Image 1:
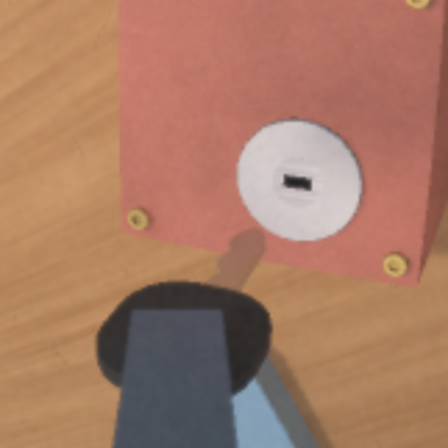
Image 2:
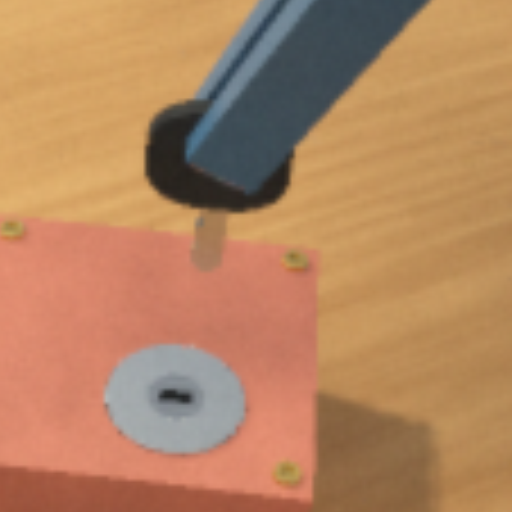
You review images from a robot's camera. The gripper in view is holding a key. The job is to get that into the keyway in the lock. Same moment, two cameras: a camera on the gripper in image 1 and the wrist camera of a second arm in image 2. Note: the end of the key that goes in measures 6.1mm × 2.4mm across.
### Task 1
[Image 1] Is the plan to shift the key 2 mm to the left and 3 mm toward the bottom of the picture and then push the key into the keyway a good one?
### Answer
No. Tilt the key's back end 8 deg toward the top of the picture, pivoting on its leading end. Then make that move, and slide it straight in.
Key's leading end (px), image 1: (256, 233)
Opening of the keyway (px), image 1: (297, 182)
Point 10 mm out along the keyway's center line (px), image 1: (284, 198)
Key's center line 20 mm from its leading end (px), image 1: (216, 293)
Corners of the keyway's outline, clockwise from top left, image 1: (283, 174), (312, 178), (311, 191), (282, 186)
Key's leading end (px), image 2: (204, 267)
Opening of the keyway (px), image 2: (175, 396)
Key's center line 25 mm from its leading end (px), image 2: (215, 186)
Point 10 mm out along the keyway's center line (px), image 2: (179, 364)
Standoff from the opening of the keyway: 35 mm
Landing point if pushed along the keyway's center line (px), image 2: (188, 386)
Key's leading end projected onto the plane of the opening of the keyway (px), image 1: (308, 170)
